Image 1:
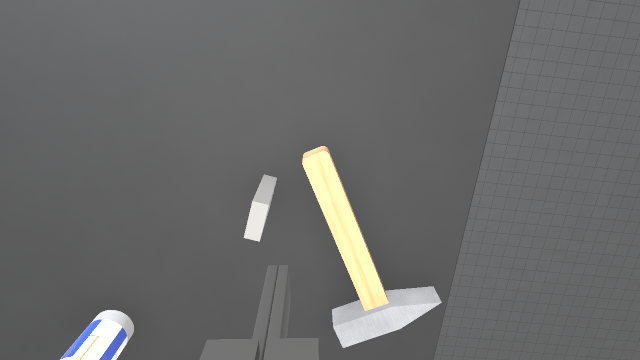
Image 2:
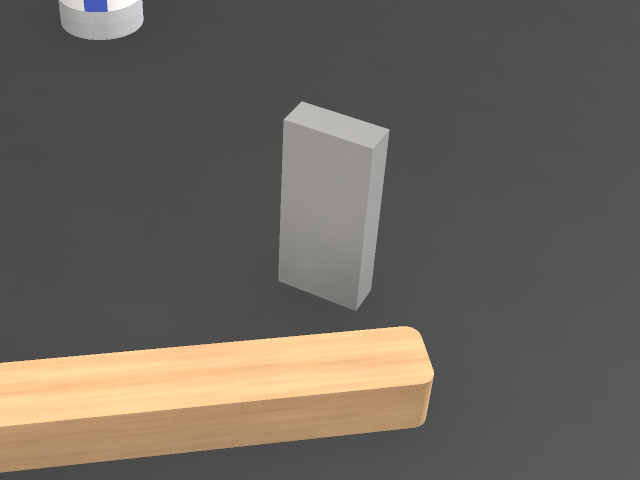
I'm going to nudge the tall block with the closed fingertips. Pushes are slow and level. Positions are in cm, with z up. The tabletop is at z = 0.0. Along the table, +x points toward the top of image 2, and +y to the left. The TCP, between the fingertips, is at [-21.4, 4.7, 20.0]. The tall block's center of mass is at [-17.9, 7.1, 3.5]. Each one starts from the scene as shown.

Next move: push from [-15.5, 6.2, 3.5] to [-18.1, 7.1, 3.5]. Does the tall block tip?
Yes

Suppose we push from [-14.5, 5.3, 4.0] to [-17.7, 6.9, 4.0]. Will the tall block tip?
Yes

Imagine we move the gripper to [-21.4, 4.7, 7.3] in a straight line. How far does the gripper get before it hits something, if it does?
All the way
